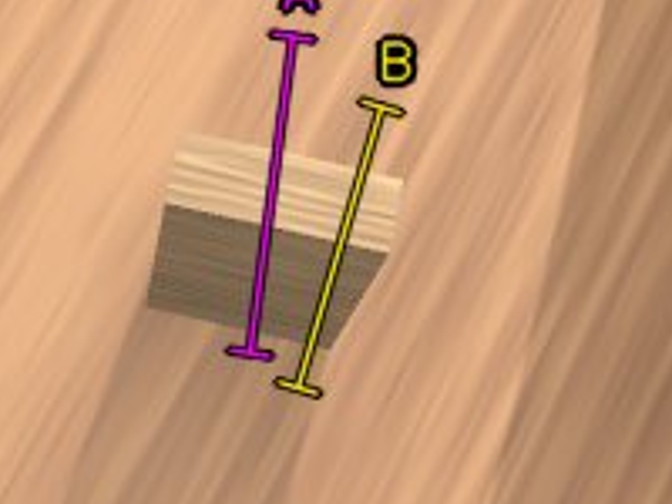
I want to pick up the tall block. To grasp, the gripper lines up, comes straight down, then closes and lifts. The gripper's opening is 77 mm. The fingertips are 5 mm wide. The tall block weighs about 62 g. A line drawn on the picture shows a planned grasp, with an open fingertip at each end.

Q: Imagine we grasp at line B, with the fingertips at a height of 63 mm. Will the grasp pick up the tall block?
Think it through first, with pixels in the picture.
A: Open fingertips: (298, 387) and (381, 107)
Way in: clear.
The fingers overlap it by 42 mm from their tips.
Width at the pads: 19 mm
Once gripped, the pads press on it head-on.
Weight: about 62 g
Center of mass: (262, 249), 18 mm horizontally from the middle of where it's gripped
The pads can hold that.
Answer: Yes
